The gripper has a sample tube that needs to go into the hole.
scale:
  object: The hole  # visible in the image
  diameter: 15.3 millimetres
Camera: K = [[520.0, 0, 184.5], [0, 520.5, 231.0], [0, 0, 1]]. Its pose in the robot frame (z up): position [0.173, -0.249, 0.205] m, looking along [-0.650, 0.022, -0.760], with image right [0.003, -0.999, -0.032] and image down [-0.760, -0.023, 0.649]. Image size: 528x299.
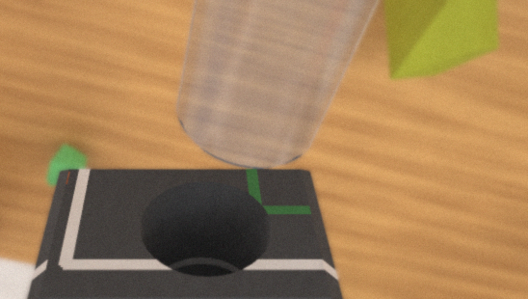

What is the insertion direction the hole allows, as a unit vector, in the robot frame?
[-0.99, 0.00, -0.10]
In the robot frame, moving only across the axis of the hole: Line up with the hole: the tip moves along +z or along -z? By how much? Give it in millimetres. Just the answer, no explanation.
+z, 4 mm
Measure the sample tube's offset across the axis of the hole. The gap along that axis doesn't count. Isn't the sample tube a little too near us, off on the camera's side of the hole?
No
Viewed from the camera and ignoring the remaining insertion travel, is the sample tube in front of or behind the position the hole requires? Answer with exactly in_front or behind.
behind
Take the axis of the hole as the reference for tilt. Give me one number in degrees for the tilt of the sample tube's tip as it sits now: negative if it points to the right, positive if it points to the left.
+9°
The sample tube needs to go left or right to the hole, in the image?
Left
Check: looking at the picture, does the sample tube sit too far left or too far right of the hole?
Too far right
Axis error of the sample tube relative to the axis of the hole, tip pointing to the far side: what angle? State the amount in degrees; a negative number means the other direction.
6
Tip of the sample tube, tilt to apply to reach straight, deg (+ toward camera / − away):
6°
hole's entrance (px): (205, 225)
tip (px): (244, 122)
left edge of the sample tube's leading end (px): (182, 111)
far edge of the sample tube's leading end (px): (246, 84)
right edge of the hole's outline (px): (271, 229)
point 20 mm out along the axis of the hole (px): (212, 67)
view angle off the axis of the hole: 44°
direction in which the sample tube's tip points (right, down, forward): [-0.15, 0.59, 0.79]
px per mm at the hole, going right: 8.6
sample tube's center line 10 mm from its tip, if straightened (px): (253, 30)
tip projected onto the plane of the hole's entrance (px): (236, 202)
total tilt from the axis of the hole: 11°
